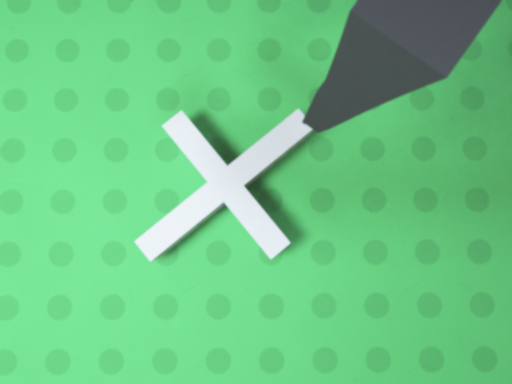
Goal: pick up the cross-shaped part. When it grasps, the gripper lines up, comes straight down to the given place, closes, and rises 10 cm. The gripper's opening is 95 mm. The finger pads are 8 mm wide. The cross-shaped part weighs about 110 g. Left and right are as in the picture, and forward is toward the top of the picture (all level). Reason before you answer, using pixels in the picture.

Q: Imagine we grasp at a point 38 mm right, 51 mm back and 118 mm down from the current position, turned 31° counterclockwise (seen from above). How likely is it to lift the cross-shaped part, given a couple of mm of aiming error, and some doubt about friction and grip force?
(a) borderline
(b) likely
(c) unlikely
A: Open fingertips: [222, 182] and [349, 193]
Their height above the table: 19 mm
Way in: a finger hits the cross-shaped part at [220, 186].
Answer: c
